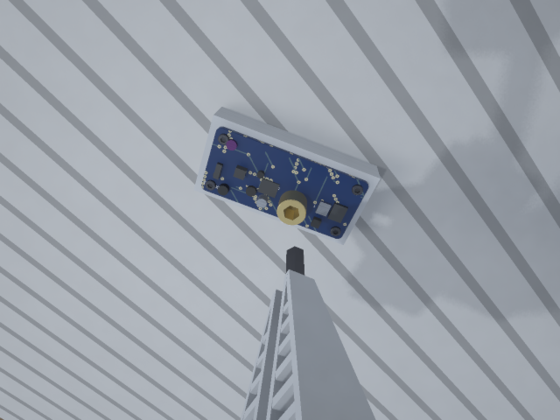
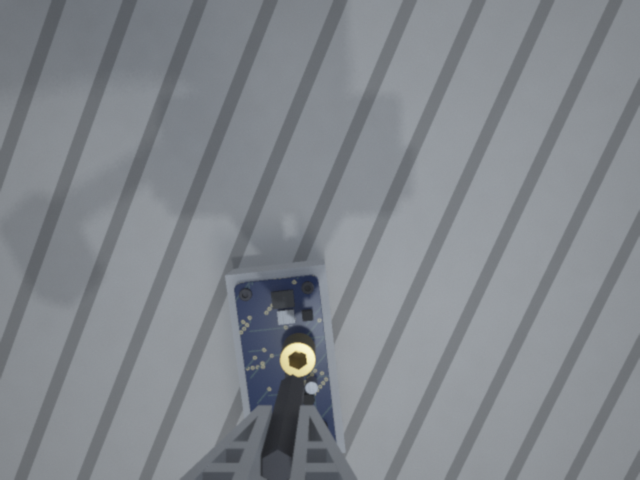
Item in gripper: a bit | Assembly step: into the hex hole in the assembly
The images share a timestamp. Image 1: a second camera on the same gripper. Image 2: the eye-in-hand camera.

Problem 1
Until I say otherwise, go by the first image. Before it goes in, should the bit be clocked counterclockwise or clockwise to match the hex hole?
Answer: counterclockwise
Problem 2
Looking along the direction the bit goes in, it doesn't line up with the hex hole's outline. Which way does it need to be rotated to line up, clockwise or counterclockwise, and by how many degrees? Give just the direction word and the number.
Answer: counterclockwise 6
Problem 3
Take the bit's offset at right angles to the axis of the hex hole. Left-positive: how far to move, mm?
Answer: 5.3 mm
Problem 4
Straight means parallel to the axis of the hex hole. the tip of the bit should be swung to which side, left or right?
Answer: right
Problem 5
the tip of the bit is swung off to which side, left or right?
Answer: left
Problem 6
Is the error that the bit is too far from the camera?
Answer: Yes
